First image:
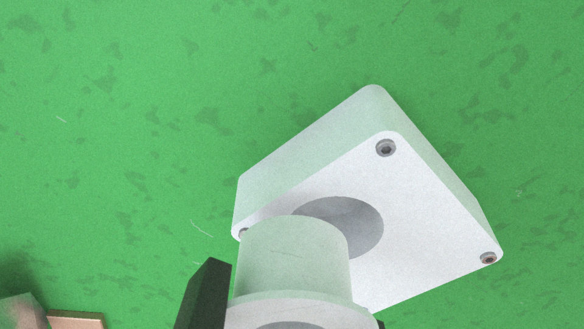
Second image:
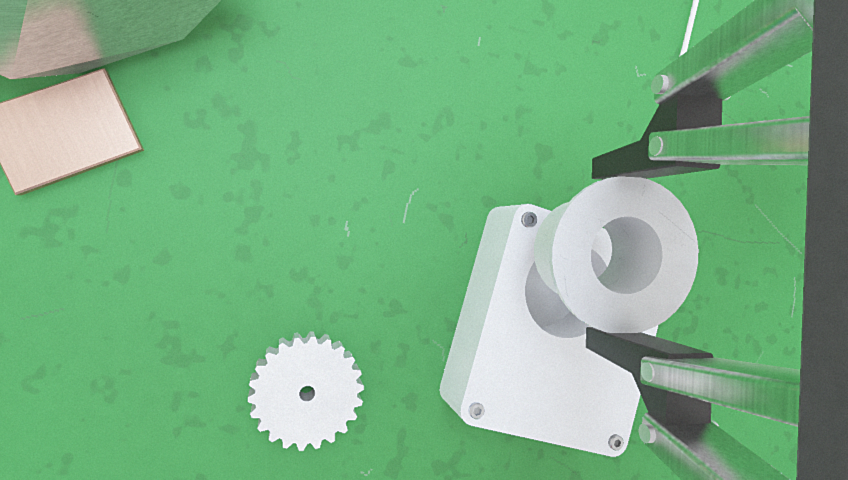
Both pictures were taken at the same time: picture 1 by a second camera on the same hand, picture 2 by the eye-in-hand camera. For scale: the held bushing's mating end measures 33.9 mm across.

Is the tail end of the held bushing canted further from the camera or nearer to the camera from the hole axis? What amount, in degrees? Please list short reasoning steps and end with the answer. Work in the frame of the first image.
Leading end at (293, 248)
20 mm back along its center line: (292, 309)
If it were straight, that would be at (294, 307)
The difference has a component of 2.5 px further from the camera
At about 1.93 px/mm, that's 2.5 / 1.93 = 1.3 mm
Its tail end leans asin(1.3 / 20) = 4° that way, so its leading end points nearer to the camera
So: further, 4°

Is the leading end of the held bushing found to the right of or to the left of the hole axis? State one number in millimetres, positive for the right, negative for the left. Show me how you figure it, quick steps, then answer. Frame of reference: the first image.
Leading end at (293, 248), hole at (333, 231)
Gap along the axis ≈ 11.9 mm
Pushed straight in, it lands at (293, 220)
Its miss has a component of 39.4 px to the left
Scale that way ≈ 2.93 px/mm
Offset = 39.4 / 2.93 = 13.4 mm
So: -13.4

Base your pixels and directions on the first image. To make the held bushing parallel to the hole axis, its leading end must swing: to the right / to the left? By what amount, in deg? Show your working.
Leading end at (293, 248)
20 mm back along its center line: (292, 309)
If it were straight, that would be at (294, 307)
The difference has a component of 2.1 px to the left
At about 3.6 px/mm, that's 2.1 / 3.6 = 0.6 mm
Its tail end leans asin(0.6 / 20) = 2° that way, so its leading end points to the right
So: left, 2°

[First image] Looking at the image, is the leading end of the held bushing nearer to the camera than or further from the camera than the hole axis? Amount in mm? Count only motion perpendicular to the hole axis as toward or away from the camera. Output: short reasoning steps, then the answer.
The first image: leading end at (293, 248), hole at (333, 231)
The second image: leading end at (581, 250), hole at (569, 290)
Let g be the gap along the axis, d the offset away from the first image's camera, and s the offset to the right in the first image
s ≈ -13.4 mm
In the first image it looks 4.1 mm out along the axis: 0.77 g + 0.64 d + 0.04 s = 4.1
In the second image it looks 1.1 mm out along the axis: 0.5 g - 0.57 d + 0.65 s = 1.1
Solving: g = 11.8 mm, d = -6.9 mm
So: nearer, 6.9 mm
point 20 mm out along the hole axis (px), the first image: (338, 282)
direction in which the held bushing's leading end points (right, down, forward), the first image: [0.02, -0.70, 0.72]
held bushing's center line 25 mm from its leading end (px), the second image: (620, 254)
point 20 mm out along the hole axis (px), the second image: (600, 296)
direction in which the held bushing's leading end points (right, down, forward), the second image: [-0.17, -0.02, 0.99]
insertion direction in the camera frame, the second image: [-0.24, -0.01, 0.97]
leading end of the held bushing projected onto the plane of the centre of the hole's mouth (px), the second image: (563, 248)
